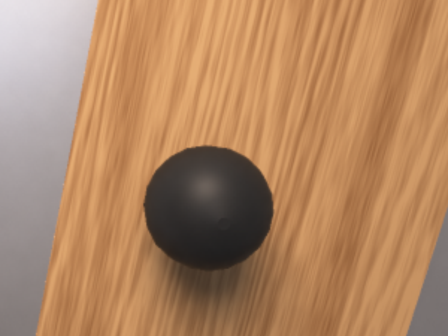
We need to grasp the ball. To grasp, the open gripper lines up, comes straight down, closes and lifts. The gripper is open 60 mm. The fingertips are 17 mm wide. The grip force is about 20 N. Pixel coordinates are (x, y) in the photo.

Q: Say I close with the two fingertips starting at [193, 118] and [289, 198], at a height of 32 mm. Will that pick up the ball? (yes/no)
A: no
